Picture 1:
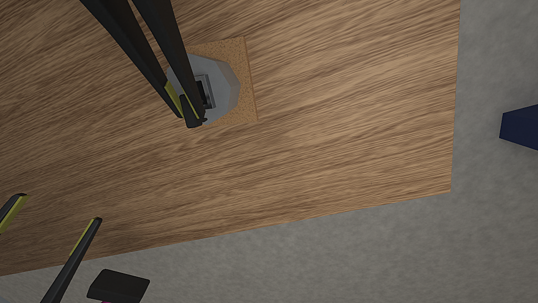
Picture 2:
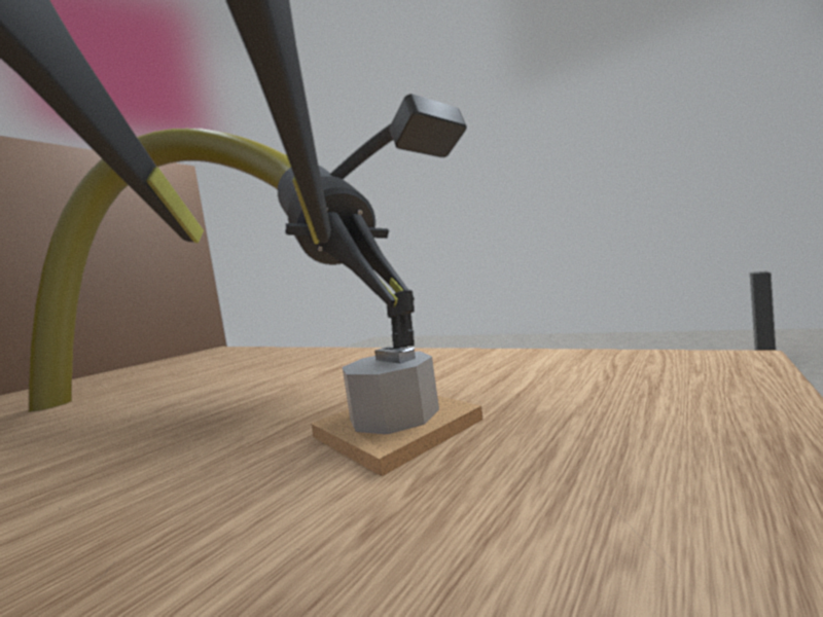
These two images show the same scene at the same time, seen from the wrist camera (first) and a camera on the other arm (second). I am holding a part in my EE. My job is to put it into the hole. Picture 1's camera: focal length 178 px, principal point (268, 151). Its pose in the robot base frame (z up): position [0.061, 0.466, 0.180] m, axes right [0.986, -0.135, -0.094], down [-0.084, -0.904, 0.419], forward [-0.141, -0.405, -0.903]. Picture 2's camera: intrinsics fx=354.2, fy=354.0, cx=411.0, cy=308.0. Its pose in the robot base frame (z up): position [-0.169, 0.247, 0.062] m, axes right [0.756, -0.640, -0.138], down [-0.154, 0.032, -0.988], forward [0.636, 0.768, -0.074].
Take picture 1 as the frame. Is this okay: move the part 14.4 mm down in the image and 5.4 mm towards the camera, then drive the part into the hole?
No. That move goes the wrong way. Swing the part's back end 7° down in the image and 13° away from the camera, pivoting on its tip. Move the part 14.4 mm up in the image and 5.4 mm towards the camera. Then guide it straight in.
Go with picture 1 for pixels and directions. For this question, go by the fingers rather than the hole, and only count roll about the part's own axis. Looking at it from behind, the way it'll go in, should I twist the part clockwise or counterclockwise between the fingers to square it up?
clockwise
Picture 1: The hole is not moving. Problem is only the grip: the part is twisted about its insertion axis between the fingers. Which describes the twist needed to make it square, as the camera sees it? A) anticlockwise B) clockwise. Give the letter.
B
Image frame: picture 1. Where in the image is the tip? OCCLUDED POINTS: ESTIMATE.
(202, 110)
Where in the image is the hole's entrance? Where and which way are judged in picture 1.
(201, 93)
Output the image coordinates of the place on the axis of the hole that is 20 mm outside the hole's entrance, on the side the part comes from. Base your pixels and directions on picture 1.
(190, 96)
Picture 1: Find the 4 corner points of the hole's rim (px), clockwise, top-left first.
(194, 81), (201, 80), (207, 104), (201, 105)
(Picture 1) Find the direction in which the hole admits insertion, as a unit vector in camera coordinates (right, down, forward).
[0.09, -0.42, 0.90]
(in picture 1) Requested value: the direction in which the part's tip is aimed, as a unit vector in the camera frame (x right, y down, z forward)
[-0.08, -0.24, 0.97]
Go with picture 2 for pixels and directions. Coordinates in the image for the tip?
(403, 347)
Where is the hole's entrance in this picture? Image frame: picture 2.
(393, 348)
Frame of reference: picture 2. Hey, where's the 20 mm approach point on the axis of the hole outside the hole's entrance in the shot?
(389, 322)
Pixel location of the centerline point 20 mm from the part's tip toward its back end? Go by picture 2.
(401, 319)
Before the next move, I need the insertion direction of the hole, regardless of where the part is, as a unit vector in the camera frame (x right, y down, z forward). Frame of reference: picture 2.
[0.14, 0.99, 0.07]
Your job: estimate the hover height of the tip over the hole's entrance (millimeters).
2.3
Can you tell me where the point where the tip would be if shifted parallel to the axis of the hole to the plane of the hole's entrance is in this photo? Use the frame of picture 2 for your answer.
(404, 350)
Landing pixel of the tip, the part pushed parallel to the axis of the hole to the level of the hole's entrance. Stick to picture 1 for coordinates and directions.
(203, 110)
